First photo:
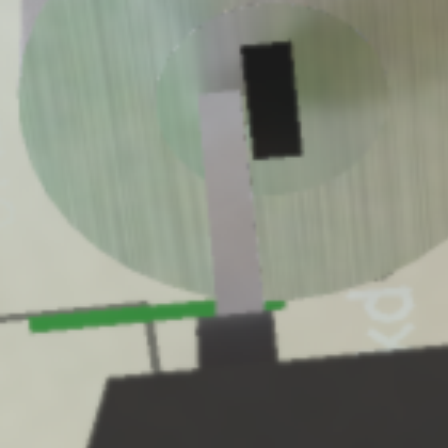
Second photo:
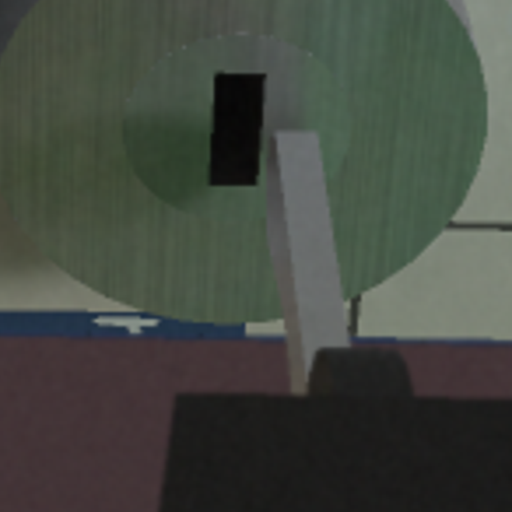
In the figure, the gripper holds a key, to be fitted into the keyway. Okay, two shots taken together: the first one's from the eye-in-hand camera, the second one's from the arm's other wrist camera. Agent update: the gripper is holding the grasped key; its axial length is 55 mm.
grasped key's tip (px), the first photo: (222, 115)
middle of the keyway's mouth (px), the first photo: (272, 100)
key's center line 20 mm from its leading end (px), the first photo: (243, 345)
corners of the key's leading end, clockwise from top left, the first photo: (199, 101), (241, 97), (244, 129), (203, 133)
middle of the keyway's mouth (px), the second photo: (236, 129)
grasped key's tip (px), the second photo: (287, 155)
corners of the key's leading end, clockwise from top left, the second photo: (268, 139), (309, 139), (306, 171), (266, 170)
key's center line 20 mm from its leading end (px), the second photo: (317, 380)
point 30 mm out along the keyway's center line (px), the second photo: (273, 488)
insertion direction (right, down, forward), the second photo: [0.01, -0.50, 0.86]
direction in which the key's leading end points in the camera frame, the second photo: [0.01, -0.49, 0.87]
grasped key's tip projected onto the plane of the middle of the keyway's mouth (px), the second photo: (285, 138)
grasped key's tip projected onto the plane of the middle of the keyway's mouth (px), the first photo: (220, 98)
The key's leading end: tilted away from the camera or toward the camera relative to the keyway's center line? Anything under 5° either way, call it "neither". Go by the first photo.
neither
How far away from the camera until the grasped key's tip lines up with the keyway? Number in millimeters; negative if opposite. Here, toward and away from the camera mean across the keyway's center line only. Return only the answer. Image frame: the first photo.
0.5
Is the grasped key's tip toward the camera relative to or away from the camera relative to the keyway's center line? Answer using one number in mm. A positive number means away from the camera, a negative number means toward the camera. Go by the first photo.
-0.5
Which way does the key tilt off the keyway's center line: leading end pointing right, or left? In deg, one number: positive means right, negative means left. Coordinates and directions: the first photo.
-0.1
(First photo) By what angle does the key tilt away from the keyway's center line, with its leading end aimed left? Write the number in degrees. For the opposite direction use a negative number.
0.1
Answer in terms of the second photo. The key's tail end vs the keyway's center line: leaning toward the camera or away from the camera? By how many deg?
toward, 0.6°
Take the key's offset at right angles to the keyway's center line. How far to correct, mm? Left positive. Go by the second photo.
2.8 mm
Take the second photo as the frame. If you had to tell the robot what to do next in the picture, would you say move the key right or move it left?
I'd say move it left.
